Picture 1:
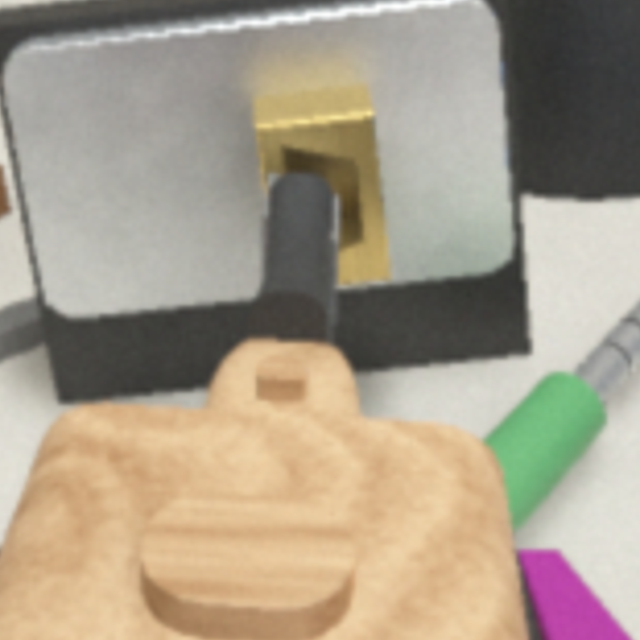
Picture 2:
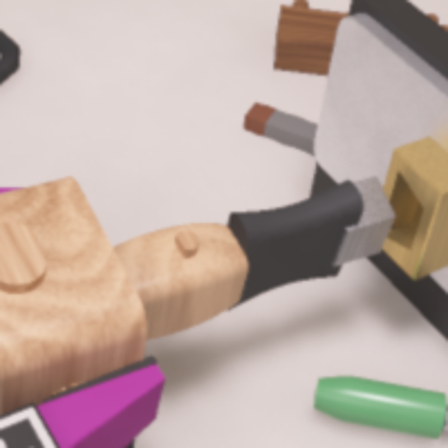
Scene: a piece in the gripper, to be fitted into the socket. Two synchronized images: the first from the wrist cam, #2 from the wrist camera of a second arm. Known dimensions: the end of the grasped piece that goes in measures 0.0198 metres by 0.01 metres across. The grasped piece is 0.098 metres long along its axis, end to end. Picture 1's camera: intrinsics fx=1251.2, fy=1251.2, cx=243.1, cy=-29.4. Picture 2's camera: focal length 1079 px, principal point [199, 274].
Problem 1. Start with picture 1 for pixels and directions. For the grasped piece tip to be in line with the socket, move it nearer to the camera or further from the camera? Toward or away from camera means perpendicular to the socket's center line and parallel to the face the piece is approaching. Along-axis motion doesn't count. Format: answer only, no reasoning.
Nearer

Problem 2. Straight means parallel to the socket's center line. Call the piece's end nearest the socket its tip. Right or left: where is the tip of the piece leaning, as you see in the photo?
right

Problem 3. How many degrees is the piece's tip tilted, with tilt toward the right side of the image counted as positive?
5.0°

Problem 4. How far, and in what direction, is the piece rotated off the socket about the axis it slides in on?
7.0 degrees clockwise

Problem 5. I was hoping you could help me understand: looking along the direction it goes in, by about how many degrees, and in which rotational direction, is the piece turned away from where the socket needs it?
7.0° clockwise

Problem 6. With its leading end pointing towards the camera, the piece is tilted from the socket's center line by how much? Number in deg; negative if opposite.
0.4
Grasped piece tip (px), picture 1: [304, 234]
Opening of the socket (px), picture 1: [324, 205]
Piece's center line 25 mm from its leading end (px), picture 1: [294, 333]
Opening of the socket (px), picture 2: [402, 216]
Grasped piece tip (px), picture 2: [377, 219]
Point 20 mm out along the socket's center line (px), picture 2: [333, 243]
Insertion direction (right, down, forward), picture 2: [0.85, -0.32, 0.42]
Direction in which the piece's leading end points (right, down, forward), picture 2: [0.89, -0.27, 0.36]
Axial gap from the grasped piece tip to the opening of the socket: 4.2 mm
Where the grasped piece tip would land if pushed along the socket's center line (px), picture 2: [391, 213]
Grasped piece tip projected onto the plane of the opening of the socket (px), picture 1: [303, 220]

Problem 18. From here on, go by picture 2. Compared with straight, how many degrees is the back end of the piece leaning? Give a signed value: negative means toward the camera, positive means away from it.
+3.3°

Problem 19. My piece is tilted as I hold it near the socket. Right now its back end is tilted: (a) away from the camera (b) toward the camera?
a

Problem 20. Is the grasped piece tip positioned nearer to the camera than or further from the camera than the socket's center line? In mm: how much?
Further, 3.7 mm

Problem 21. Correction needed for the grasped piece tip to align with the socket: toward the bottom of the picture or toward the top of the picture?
Down
